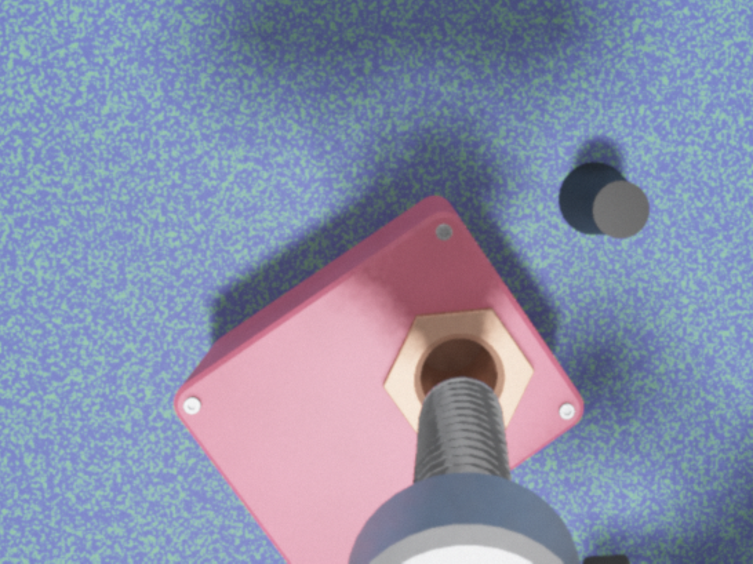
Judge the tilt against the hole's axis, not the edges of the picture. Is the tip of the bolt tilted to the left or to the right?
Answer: The tip is tilted to the right.
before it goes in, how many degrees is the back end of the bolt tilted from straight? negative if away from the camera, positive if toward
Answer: -5°
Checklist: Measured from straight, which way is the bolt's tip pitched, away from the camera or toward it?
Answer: The tip is pitched 5° toward the camera.
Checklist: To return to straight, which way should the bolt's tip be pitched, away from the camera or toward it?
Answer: The tip should be pitched 5° away from the camera.
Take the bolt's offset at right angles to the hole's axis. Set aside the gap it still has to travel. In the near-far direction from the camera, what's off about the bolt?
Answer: It's too near the camera.
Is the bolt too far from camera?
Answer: No
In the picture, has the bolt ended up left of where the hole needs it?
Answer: Yes
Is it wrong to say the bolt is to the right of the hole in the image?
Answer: Yes
